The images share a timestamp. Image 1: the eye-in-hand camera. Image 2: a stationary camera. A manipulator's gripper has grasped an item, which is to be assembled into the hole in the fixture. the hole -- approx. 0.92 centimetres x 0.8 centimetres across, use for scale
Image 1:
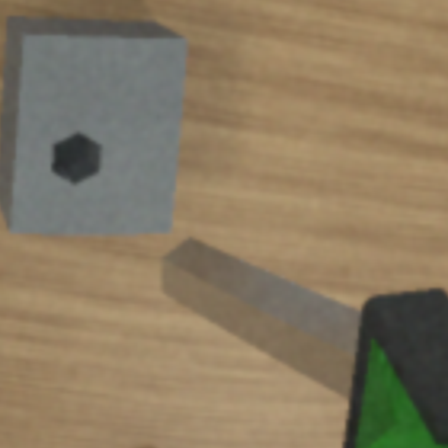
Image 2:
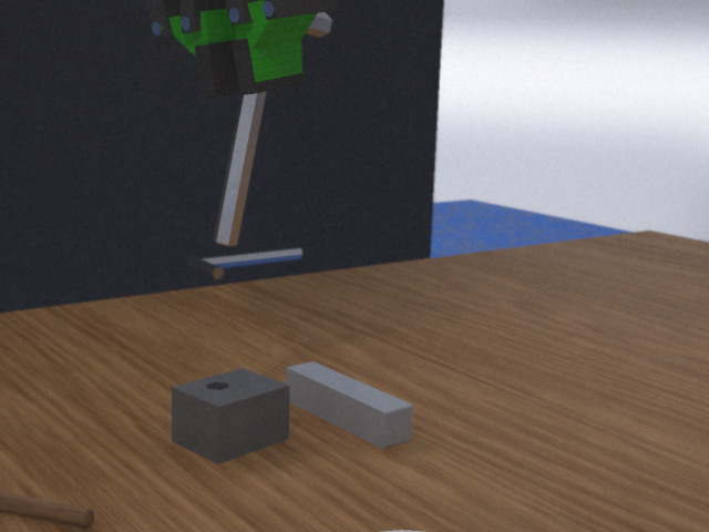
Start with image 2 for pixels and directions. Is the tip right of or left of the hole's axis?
Right
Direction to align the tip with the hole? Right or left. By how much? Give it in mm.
2.3 mm left
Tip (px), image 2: (225, 243)
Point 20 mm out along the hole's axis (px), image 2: (217, 333)
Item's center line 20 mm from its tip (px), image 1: (266, 309)
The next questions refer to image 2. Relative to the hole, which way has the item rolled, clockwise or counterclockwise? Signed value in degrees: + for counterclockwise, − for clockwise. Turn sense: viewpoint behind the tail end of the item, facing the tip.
4
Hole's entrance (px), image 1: (76, 158)
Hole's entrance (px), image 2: (217, 385)
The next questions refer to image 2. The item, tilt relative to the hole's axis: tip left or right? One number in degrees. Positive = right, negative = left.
-10
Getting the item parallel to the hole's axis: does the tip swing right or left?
Right
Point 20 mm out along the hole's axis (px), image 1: (101, 192)
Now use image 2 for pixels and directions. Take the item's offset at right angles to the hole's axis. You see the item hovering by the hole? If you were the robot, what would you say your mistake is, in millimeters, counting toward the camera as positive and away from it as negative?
+2.7 mm
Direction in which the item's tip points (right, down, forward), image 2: [-0.21, 0.96, 0.20]
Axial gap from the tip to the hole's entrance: 54.0 mm
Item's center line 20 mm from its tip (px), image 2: (235, 188)
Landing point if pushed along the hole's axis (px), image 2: (223, 388)
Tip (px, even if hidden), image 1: (189, 270)
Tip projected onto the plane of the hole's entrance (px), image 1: (98, 158)
